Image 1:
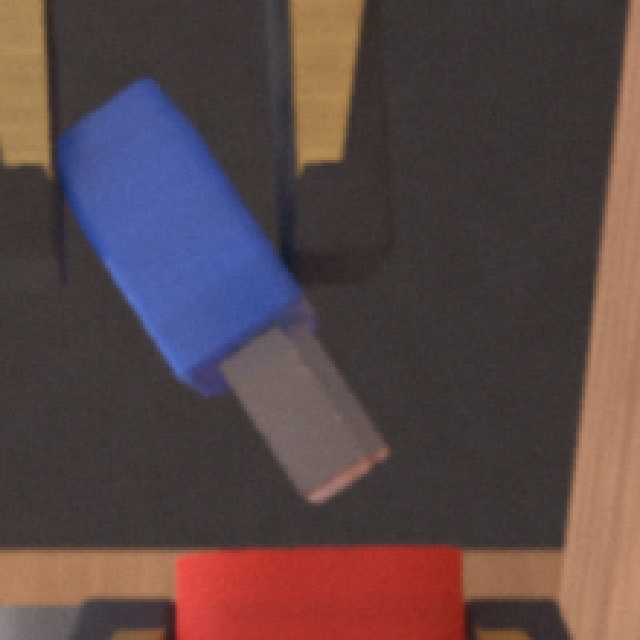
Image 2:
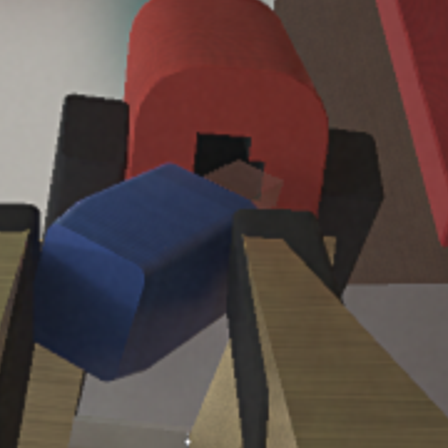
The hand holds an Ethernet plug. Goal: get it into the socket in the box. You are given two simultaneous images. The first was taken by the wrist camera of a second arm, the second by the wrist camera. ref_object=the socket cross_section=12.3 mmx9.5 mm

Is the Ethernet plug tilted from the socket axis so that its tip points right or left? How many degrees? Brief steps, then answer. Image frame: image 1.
Tip at (340, 482)
30 mm back along its center line: (171, 222)
If it were straight, that would be at (331, 172)
The difference has a component of 161.5 px left
At about 10.36 px/mm, that's 161.5 / 10.36 = 15.6 mm
Its rear end leans asin(15.6 / 30) = 31° that way, so its tip points right
Answer: right, 31 degrees
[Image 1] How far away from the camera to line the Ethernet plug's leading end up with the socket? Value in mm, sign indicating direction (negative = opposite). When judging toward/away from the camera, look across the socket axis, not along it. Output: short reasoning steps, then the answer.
Image 1: tip at (340, 482), socket at (306, 558)
Image 2: tip at (248, 209), socket at (219, 177)
Let g be the gap along the axis, d the offset away from image 1's camera, and s the offset to the right in image 1
s ≈ 3.5 mm
In image 1 it looks 7.2 mm out along the axis: 1.0 g - 0.05 d = 7.2
In image 2 it looks 4.8 mm out along the axis: 0.36 g - 0.87 d + 0.35 s = 4.8
Solving: g = 7.1 mm, d = -1.2 mm
Answer: 1.2
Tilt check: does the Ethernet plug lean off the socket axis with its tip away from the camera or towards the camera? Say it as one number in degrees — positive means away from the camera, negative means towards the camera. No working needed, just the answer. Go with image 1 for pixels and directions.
-1
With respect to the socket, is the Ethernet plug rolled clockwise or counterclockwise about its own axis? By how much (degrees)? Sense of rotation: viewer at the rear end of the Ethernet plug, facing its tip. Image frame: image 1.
clockwise, 11 degrees
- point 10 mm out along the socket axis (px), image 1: (303, 455)
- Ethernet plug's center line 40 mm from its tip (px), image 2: (83, 302)
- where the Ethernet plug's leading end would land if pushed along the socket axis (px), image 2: (243, 189)
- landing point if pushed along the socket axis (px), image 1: (342, 557)
